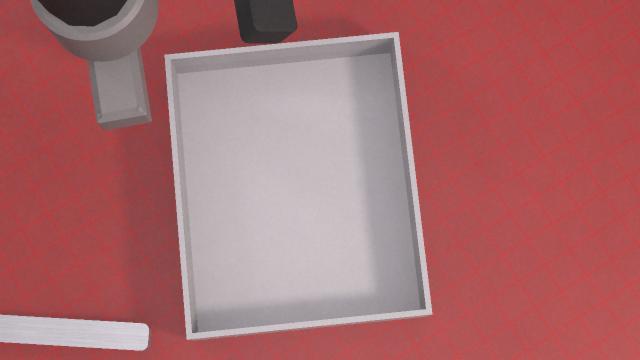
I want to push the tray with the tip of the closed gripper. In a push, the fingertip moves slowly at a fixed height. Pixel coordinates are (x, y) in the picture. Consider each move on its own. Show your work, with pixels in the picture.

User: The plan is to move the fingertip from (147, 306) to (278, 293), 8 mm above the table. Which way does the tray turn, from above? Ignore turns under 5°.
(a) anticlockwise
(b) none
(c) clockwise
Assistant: Center of mass: (296, 188)
Looking along the push, its line passes 75 mm right of the center of mass.
Pushing on the right turns it counterclockwise.
Answer: a

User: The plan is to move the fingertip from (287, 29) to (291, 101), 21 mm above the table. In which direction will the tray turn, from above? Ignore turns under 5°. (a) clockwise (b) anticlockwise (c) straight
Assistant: Center of mass: (296, 188)
Looking along the push, its line passes 1 mm right of the center of mass.
That leaves almost no lever to turn it.
Answer: c

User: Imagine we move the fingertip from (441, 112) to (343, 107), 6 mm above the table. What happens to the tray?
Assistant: Center of mass: (296, 188)
Looking along the push, its line passes 65 mm right of the center of mass.
Pushing on the right turns it counterclockwise.
Answer: It slides, and turns counterclockwise by about 15° (seen from above).

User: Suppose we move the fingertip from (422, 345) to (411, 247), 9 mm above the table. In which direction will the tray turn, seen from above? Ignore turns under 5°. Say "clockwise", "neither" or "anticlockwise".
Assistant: Center of mass: (296, 188)
Looking along the push, its line passes 80 mm right of the center of mass.
Pushing on the right turns it counterclockwise.
Answer: anticlockwise

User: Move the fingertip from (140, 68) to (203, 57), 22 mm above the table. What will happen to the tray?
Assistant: Center of mass: (296, 188)
Looking along the push, its line passes 108 mm left of the center of mass.
Pushing on the left turns it clockwise.
Answer: It slides, and turns clockwise by about 10° (seen from above).

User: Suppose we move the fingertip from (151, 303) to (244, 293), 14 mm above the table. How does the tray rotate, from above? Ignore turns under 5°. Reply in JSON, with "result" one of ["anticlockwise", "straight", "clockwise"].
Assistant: Center of mass: (296, 188)
Looking along the push, its line passes 73 mm right of the center of mass.
Pushing on the right turns it counterclockwise.
Answer: {"result": "anticlockwise"}

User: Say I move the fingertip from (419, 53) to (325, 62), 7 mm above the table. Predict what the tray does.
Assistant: Center of mass: (296, 188)
Looking along the push, its line passes 95 mm right of the center of mass.
Pushing on the right turns it counterclockwise.
Answer: It slides, and turns counterclockwise by about 15° (seen from above).
